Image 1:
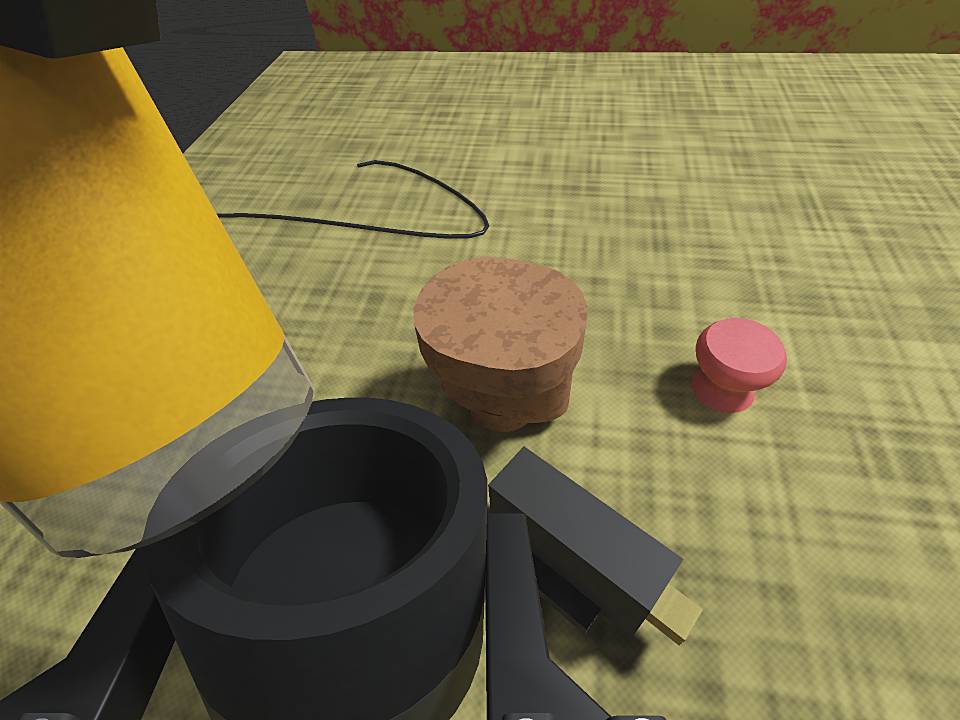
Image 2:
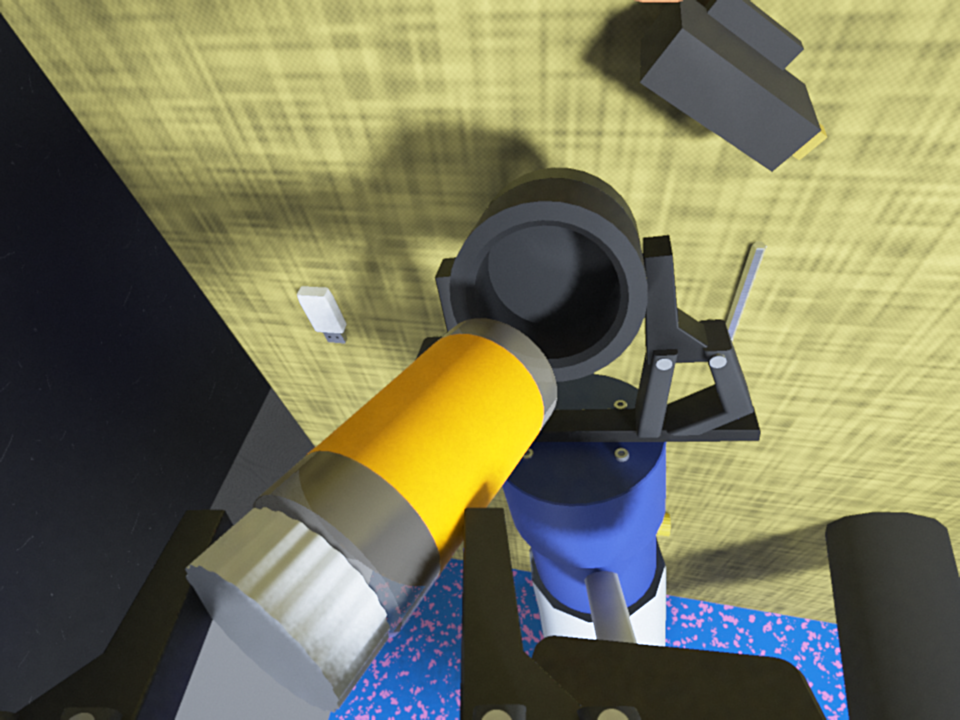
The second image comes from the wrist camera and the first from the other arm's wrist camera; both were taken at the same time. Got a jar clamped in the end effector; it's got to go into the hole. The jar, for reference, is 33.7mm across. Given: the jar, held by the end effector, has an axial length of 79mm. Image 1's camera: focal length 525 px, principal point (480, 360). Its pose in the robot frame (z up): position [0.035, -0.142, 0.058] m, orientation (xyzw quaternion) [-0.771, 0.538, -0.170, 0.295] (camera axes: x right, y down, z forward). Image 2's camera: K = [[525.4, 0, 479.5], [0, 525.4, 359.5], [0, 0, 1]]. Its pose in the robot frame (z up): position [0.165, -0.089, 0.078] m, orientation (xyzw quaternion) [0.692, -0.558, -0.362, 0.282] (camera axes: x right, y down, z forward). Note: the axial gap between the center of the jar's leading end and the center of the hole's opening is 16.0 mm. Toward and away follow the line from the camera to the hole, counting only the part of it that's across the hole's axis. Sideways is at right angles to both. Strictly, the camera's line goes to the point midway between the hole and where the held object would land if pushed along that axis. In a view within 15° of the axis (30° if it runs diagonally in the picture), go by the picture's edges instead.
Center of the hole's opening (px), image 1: (327, 486)
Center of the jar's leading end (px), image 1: (197, 458)
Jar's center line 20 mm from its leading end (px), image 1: (97, 324)
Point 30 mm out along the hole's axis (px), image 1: (299, 321)
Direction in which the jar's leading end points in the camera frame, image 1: [0.31, 0.83, 0.46]
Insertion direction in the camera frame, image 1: [-0.02, 0.87, 0.49]
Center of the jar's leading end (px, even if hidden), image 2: (500, 372)
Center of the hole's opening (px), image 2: (544, 300)
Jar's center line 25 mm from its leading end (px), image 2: (448, 430)
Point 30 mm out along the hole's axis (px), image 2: (532, 358)
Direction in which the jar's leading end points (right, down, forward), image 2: [0.50, -0.51, 0.70]
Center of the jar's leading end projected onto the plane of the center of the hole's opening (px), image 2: (509, 342)
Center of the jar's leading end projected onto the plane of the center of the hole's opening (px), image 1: (224, 544)

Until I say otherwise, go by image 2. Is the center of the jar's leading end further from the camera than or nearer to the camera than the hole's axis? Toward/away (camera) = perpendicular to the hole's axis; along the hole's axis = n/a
Further

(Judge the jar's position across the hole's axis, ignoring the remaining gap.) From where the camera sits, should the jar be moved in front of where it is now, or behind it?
in front

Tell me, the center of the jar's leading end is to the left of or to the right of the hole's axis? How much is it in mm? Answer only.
6 mm left

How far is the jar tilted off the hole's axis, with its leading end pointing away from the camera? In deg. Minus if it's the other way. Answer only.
-7

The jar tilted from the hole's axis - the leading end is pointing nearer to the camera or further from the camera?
Nearer

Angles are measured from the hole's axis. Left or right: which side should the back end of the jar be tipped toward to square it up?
Right

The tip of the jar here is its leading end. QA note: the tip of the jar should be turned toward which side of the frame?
Left
